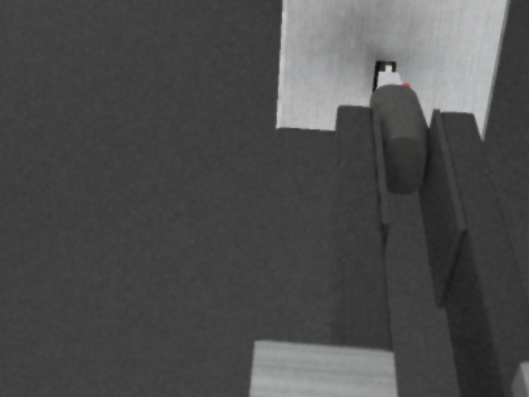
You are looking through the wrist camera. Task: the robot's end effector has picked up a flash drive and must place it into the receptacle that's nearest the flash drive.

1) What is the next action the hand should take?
It's lined up and straight, so push it straight in.

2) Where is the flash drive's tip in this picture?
[386, 95]

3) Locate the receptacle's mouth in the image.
[383, 85]

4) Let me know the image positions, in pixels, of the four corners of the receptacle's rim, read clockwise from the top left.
[375, 60], [396, 61], [390, 109], [370, 108]

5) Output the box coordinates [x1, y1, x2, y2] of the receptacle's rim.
[370, 60, 396, 109]

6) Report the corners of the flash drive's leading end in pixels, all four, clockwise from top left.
[378, 70], [399, 72], [392, 120], [373, 119]

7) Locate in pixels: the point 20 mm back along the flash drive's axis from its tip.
[395, 134]

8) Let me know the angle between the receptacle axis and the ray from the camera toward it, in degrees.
22.8°

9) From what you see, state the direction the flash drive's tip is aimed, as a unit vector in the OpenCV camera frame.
[0.08, -0.40, 0.91]

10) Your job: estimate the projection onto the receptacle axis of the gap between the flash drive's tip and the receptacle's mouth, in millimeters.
6.3 mm

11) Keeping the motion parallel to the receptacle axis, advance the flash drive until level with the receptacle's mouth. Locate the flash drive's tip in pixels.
[383, 85]
